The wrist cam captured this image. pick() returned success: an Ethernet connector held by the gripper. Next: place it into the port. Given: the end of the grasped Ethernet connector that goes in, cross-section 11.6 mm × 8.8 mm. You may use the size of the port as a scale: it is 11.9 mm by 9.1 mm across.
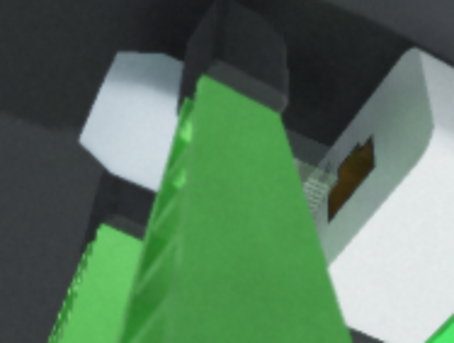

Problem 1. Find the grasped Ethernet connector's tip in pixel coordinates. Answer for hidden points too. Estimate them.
[322, 192]
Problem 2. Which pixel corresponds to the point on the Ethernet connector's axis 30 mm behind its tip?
[137, 113]
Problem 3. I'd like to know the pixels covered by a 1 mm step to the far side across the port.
2.4
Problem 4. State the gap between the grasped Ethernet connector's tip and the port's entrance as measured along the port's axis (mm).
4.0 mm
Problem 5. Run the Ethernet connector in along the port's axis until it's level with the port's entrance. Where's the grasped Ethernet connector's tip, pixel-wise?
[345, 203]
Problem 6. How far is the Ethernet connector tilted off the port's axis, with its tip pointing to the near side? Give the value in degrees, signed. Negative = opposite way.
5
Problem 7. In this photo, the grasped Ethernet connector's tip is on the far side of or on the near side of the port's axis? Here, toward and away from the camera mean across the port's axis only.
near side
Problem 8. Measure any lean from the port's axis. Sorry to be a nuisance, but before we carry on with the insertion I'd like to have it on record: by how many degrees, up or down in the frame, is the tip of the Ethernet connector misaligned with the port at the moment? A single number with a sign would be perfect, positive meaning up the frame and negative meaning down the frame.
+2°
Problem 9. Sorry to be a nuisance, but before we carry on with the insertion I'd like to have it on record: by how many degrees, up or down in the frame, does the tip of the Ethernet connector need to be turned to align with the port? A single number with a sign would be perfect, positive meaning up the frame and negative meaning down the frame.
-2°
